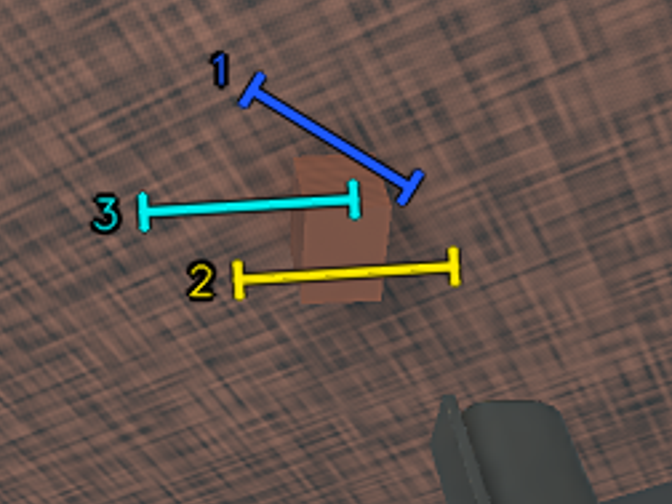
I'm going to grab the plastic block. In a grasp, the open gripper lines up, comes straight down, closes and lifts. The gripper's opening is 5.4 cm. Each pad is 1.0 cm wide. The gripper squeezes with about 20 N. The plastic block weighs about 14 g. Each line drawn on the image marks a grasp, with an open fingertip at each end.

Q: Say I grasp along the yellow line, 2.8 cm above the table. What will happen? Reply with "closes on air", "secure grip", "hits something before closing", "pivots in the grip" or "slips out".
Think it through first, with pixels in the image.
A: Open fingertips: (238, 280) and (454, 266)
Way in: clear.
Between the pads: nothing. They close 0.6 cm short of it.
Answer: closes on air
